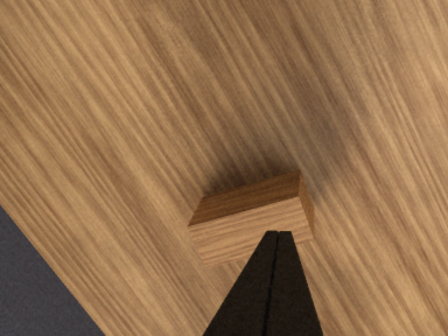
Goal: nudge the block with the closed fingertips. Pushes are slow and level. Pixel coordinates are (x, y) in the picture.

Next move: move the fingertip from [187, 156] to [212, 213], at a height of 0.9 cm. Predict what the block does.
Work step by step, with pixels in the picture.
In the picture, it goes mostly down.
The center of mass is at [255, 217]. Projected to the push's height, it's at [257, 209].
The push's line passes left of the center of mass.
Pushing down, left of the center of mass, turns it counterclockwise.
Answer: It slides, and turns counterclockwise by about 20° (seen from above).
